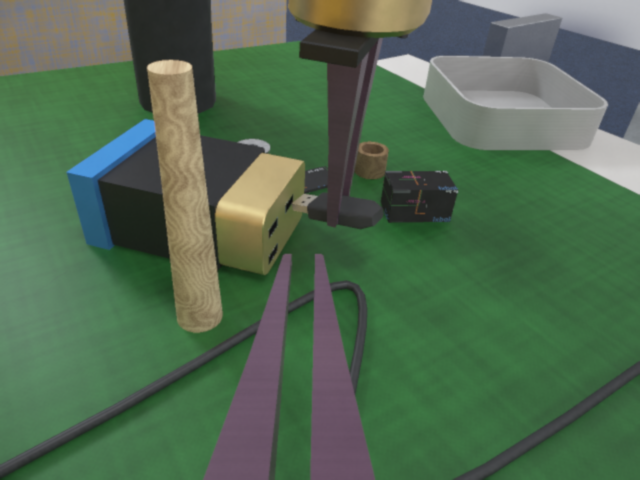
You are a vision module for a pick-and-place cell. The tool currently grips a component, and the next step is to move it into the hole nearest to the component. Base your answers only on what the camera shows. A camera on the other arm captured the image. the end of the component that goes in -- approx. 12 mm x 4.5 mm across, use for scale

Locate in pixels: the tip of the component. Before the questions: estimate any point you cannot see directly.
(298, 202)
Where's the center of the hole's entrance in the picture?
(289, 203)
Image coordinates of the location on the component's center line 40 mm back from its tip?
(361, 213)
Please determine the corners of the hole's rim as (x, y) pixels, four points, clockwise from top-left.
(293, 194), (292, 201), (285, 213), (285, 205)
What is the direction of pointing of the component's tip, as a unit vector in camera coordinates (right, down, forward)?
[-0.83, -0.19, 0.53]
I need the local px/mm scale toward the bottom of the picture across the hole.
1.8
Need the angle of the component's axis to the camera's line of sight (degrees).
55 degrees
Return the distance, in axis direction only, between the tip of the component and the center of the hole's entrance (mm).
4 mm
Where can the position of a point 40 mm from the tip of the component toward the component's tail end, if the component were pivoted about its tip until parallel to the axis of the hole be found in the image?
(369, 217)
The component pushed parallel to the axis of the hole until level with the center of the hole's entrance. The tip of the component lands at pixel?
(291, 200)
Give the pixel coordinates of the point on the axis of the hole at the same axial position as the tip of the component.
(296, 205)
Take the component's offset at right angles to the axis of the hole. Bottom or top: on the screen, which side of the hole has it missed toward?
top
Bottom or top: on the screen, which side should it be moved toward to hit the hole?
bottom
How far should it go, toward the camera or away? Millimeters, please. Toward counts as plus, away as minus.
+3 mm
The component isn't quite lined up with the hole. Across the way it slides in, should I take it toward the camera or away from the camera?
toward
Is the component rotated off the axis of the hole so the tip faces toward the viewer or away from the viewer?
Away
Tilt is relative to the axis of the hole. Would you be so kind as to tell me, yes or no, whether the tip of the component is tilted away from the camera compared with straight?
Yes
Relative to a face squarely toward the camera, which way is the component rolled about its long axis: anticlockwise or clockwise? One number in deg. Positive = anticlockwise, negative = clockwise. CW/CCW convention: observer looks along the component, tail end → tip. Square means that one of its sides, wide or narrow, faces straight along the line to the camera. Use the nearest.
33
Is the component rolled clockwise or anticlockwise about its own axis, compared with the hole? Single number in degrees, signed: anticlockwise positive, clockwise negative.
0
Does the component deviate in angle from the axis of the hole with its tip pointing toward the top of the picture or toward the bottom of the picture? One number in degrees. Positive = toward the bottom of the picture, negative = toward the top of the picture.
1
